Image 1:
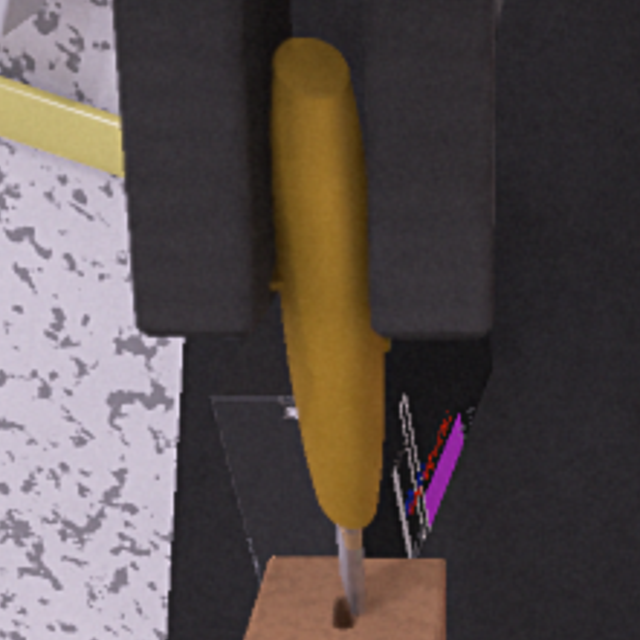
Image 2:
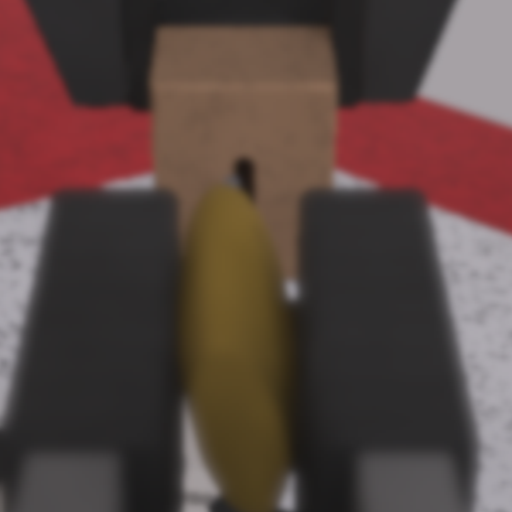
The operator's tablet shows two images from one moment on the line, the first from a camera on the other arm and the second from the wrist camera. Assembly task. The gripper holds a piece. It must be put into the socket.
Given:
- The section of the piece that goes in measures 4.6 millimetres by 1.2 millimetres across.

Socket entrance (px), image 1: (346, 610)
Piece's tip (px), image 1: (354, 594)
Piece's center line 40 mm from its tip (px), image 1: (311, 75)
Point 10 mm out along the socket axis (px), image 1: (341, 482)
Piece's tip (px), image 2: (237, 204)
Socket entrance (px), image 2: (243, 187)
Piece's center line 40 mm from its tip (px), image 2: (239, 430)
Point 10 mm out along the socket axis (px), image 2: (244, 261)
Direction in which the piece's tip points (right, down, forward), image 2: [0.00, -0.11, 0.99]
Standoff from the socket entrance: 0.7 mm
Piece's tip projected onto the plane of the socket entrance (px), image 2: (237, 199)
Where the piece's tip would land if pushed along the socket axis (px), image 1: (354, 603)

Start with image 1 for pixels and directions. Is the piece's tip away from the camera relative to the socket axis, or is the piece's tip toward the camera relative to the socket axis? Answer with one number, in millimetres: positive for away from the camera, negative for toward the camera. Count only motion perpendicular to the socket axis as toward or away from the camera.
+1.0

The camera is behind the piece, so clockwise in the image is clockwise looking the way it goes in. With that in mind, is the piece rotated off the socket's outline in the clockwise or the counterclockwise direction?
It's rotated off in the counterclockwise direction.

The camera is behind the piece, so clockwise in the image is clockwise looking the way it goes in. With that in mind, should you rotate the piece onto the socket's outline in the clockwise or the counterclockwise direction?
Rotate it in the clockwise direction.

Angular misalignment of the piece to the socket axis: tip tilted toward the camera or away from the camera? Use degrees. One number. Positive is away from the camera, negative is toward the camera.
+16

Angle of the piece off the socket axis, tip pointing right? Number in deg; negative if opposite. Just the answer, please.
+2

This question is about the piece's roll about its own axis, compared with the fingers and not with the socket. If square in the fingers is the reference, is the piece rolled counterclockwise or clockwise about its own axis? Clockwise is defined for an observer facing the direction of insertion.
Counterclockwise
